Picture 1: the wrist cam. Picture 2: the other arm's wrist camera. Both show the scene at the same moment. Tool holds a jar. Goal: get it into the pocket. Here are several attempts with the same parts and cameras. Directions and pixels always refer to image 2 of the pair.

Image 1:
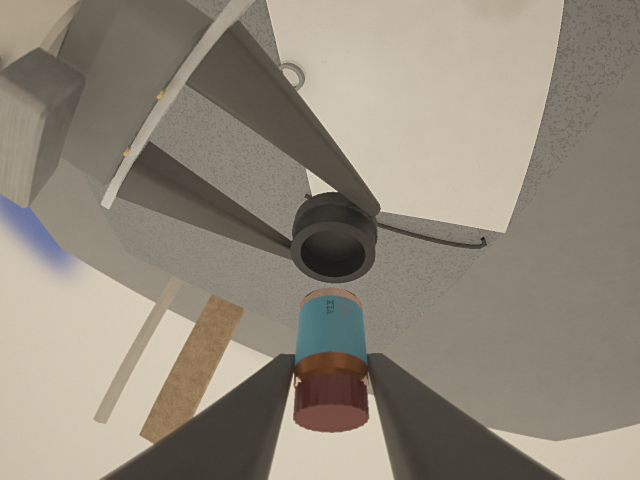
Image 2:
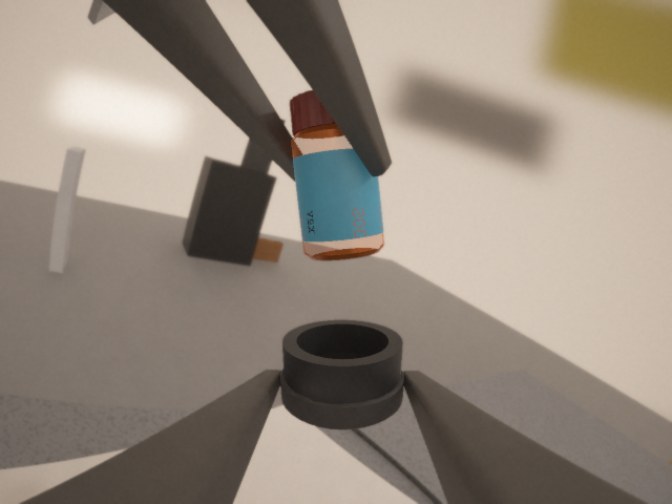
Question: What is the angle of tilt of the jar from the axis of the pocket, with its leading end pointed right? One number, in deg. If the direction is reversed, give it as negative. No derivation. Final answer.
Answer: 6
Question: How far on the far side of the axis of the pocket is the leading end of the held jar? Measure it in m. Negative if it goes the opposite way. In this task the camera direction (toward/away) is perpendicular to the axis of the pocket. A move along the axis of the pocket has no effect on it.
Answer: 0.0025
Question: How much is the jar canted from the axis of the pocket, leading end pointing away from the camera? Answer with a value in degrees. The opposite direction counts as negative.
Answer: 0
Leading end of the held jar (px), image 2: (344, 253)
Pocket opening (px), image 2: (342, 339)
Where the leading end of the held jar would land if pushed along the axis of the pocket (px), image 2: (344, 337)
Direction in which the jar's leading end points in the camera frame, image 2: [0.11, 0.98, 0.15]

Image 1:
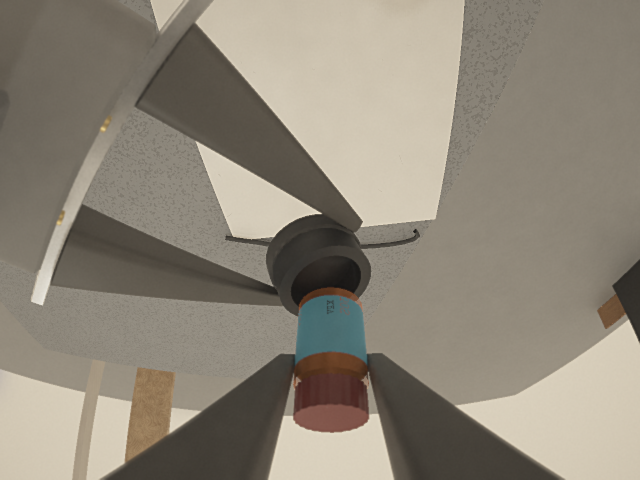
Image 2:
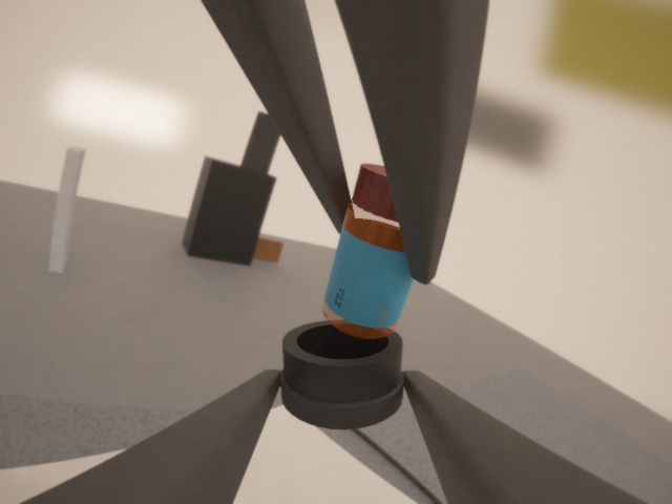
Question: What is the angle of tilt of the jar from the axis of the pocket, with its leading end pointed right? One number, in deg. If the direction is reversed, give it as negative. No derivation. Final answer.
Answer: -14
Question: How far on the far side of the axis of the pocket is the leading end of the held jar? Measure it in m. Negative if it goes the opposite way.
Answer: 0.0055
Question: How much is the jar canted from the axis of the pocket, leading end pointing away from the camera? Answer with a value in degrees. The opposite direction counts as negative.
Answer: 13
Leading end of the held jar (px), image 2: (358, 319)
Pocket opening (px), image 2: (342, 339)
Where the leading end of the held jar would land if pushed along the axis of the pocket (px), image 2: (357, 334)
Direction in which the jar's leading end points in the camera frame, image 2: [-0.23, 0.90, 0.37]

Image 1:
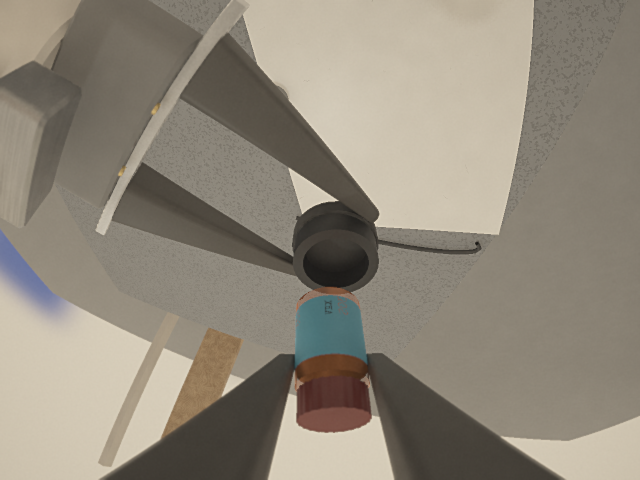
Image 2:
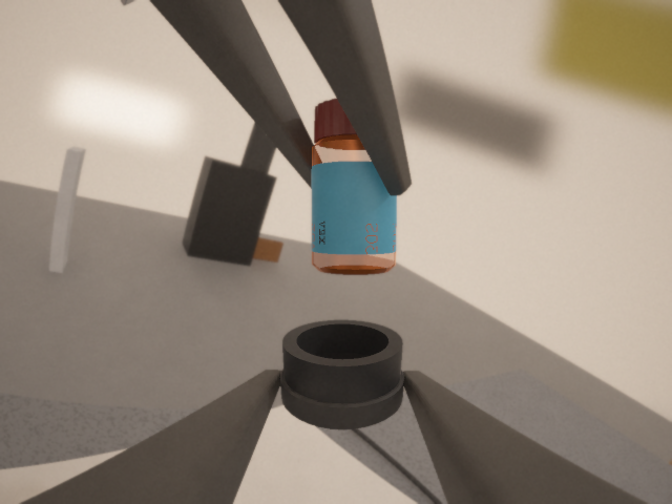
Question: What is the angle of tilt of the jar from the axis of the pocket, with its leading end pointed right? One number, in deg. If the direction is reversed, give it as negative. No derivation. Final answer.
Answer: 0
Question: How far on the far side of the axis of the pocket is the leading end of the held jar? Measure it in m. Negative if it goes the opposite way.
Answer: -0.0022
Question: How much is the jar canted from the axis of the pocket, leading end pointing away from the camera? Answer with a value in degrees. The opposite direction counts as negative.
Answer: -3
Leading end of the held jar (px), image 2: (353, 269)
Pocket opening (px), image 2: (342, 339)
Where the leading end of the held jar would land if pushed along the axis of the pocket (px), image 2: (352, 342)
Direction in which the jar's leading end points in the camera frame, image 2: [0.00, 1.00, 0.09]
